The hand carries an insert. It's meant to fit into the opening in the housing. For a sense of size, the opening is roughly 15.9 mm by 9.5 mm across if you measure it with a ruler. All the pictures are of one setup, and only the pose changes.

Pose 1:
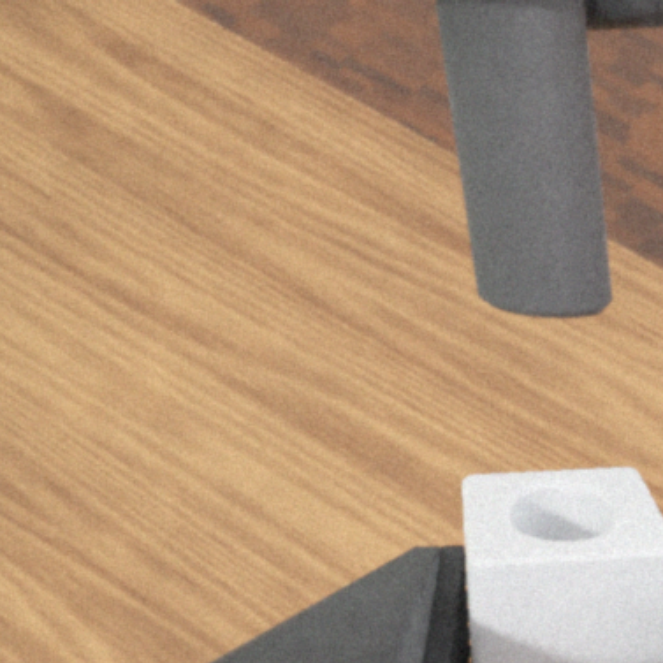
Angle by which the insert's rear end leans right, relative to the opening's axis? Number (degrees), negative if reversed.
-5
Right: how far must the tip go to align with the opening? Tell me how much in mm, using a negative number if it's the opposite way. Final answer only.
1.1
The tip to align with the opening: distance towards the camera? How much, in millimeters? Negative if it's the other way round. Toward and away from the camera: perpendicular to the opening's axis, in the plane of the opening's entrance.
-2.0
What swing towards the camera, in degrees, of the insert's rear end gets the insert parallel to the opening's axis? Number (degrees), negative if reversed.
-7

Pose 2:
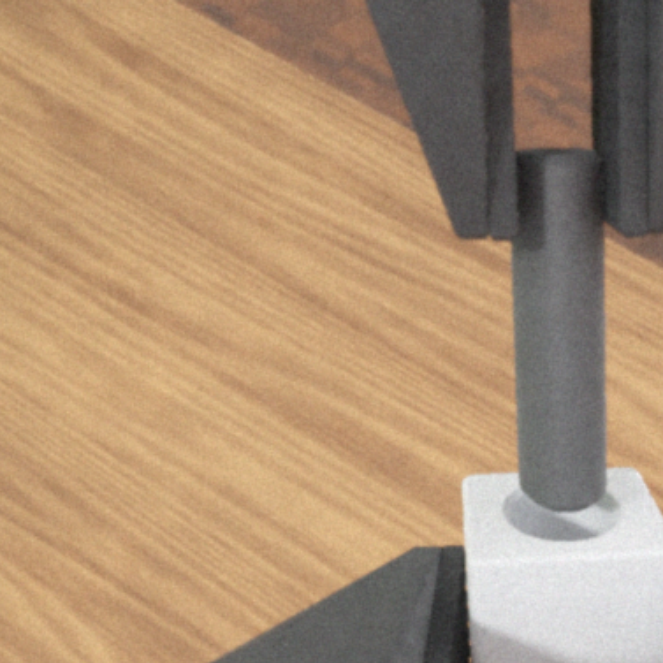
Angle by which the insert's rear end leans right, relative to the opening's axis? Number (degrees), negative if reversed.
0
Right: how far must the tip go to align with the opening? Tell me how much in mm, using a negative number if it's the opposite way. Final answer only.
-0.1
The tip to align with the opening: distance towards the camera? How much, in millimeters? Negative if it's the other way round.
0.7
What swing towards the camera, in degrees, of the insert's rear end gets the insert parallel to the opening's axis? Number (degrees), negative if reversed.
0

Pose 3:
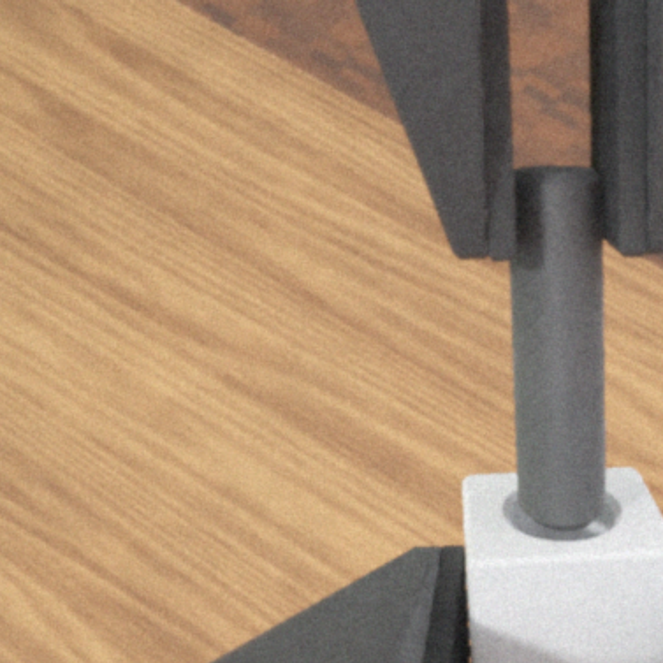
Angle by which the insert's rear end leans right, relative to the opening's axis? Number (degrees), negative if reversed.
0
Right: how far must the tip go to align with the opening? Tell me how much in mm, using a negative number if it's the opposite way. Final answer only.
0.0
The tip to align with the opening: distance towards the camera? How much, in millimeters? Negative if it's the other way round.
0.0
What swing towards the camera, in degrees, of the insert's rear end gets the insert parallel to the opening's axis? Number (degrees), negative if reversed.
0

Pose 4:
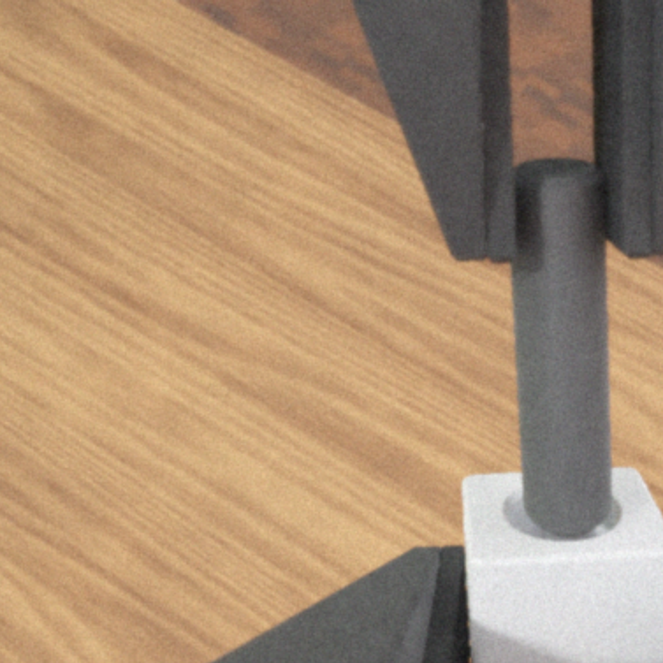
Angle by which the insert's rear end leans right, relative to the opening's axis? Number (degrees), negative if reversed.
-1
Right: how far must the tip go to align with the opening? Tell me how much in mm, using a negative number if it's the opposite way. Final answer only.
-0.5
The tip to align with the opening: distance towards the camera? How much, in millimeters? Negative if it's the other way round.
-1.6
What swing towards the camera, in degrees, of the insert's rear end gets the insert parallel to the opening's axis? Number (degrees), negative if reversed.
-4
